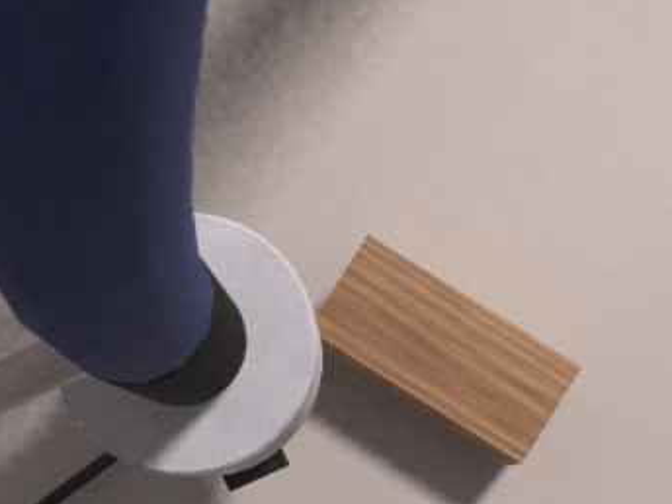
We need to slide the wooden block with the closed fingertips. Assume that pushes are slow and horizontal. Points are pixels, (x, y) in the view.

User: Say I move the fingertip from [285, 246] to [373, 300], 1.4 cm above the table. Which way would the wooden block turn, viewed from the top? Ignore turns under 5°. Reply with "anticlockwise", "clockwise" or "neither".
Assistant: neither
